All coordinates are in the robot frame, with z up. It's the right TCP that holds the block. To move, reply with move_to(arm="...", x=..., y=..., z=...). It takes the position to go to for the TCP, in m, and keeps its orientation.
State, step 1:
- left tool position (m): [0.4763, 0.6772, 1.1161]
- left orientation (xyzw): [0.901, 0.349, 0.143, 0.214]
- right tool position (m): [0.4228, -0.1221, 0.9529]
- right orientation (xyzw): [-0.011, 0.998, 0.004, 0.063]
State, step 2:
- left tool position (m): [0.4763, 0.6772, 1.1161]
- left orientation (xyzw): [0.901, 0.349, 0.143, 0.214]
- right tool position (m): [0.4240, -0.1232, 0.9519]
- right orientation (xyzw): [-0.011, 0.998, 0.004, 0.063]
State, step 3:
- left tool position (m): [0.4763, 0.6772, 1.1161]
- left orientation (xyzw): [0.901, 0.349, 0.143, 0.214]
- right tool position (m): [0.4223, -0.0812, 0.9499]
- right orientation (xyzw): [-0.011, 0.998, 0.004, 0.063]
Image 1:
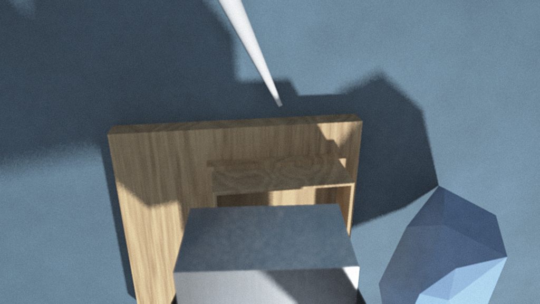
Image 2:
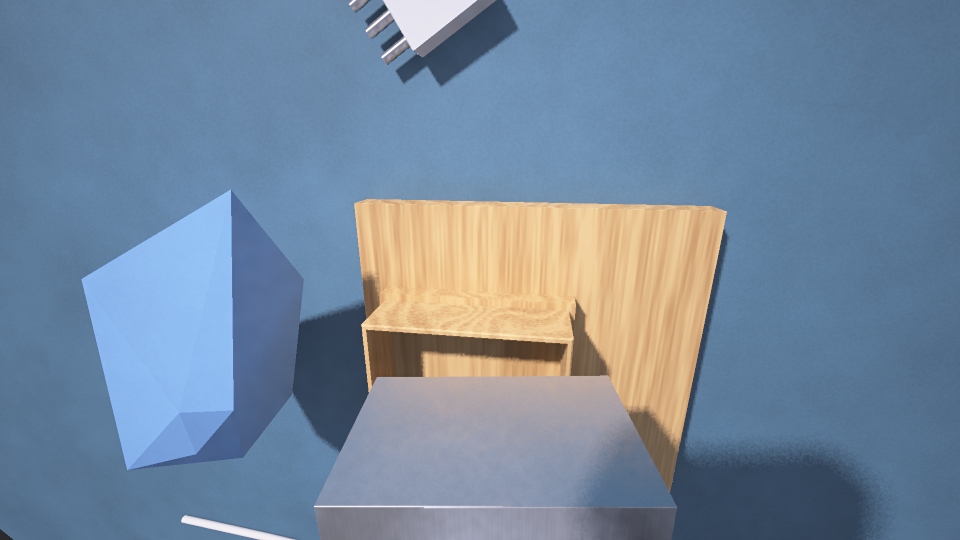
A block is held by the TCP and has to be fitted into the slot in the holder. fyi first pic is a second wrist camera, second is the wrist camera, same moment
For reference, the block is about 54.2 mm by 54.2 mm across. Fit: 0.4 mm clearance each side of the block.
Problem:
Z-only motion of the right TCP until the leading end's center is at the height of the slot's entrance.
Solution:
move_to(arm="right", x=0.4223, y=-0.0812, z=0.9367)

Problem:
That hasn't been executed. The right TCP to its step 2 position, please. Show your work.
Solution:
Now at [0.4223, -0.0812, 0.9499]
Move by [0.0017, -0.0420, 0.0020]
x: 0.4223 + 0.0017 = 0.4240
y: -0.0812 - 0.0420 = -0.1232
z: 0.9499 + 0.0020 = 0.9519
=> move_to(arm="right", x=0.4240, y=-0.1232, z=0.9519)

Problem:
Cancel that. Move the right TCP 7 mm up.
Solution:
move_to(arm="right", x=0.4223, y=-0.0812, z=0.9569)
